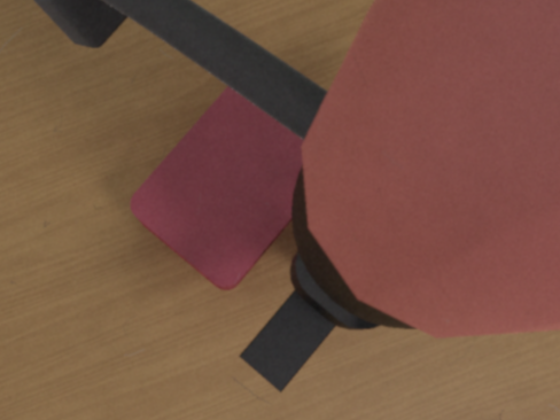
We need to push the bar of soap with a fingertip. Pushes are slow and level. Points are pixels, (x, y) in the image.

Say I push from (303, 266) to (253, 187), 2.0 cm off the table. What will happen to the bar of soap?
It slides along with almost no turn.
